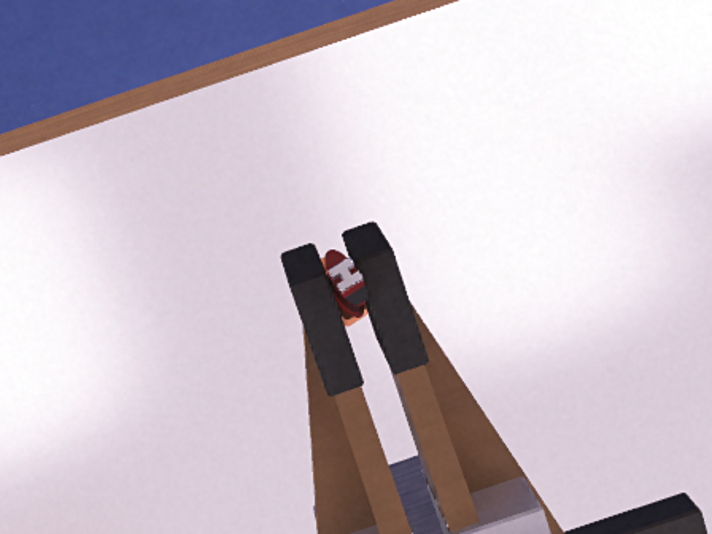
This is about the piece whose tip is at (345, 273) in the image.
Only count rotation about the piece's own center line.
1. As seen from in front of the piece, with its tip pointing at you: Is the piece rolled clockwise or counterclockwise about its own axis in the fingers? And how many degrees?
Counterclockwise, 13°
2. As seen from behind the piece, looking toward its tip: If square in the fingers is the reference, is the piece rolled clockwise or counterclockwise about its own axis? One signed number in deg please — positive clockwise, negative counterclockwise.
13
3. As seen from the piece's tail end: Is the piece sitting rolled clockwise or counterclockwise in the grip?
Clockwise
